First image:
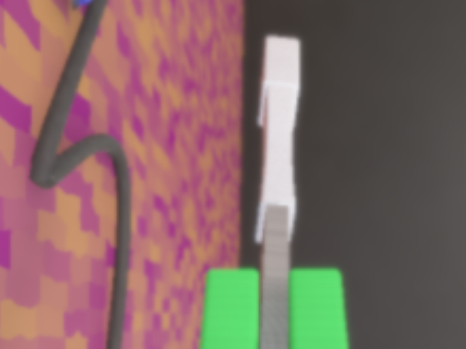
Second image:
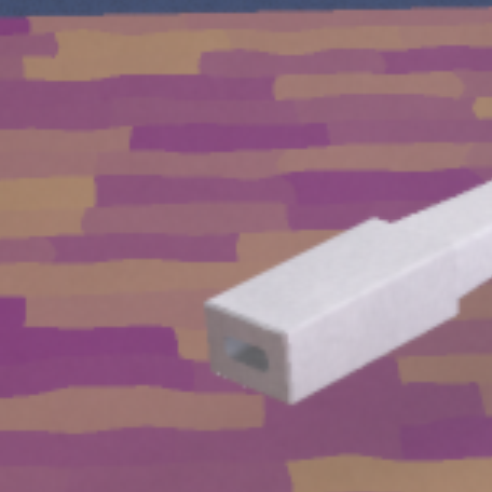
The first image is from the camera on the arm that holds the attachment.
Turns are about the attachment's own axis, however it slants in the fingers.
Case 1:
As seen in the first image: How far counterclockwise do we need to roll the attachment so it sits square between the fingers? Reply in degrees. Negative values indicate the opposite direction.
6.4
